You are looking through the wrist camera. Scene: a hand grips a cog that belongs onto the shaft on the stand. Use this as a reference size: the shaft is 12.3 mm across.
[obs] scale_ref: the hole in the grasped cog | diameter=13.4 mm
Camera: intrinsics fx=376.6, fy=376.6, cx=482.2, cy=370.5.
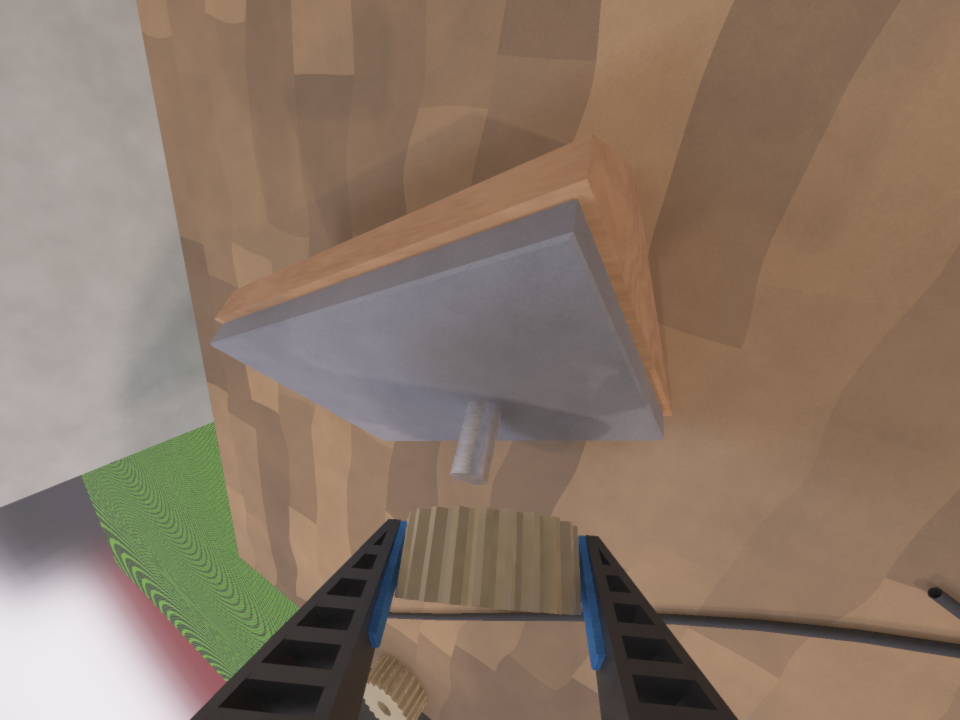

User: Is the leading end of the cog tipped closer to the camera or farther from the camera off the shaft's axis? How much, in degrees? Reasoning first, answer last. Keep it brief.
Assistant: If it were straight, the cog would be seen about 83° from end-on
It's seen about 81° from end-on
Its rear end leans 83 - 81 = 2° closer to the camera, so its leading end points farther from the camera
So: Farther, 2°
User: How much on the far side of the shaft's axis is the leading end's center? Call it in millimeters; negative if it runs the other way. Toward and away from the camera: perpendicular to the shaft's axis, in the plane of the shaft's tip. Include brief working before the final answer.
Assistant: Leading end at [492, 523], shaft at [468, 479]
Gap along the axis ≈ 12.3 mm
Pushed straight on, it lands at [499, 481]
Its miss has a component of 4.1 px closer to the camera
Scale that way ≈ 0.73 px/mm
Offset = 4.1 / 0.73 = 5.6 mm
So: -5.6
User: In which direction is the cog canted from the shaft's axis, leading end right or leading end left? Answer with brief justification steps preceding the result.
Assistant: Leading end at [492, 523]
20 mm back along its center line: [487, 604]
If it were straight, that would be at [477, 602]
The difference has a component of 9.3 px right
At about 3.79 px/mm, that's 9.3 / 3.79 = 2.5 mm
Its rear end leans asin(2.5 / 20) = 7° that way, so its leading end points left
So: Left
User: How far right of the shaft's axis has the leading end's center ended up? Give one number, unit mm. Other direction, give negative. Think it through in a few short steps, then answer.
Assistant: Leading end at [492, 523], shaft at [468, 479]
Gap along the axis ≈ 12.3 mm
Pushed straight on, it lands at [499, 481]
Its miss has a component of 30.7 px right
Scale that way ≈ 3.19 px/mm
Offset = 30.7 / 3.19 = 9.6 mm
So: 9.6
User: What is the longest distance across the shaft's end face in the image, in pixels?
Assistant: 38 px
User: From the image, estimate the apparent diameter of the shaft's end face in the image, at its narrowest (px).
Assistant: 9 px
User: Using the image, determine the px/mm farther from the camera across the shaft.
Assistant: 0.7
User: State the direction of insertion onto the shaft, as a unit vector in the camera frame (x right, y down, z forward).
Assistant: [0.20, -0.85, 0.48]
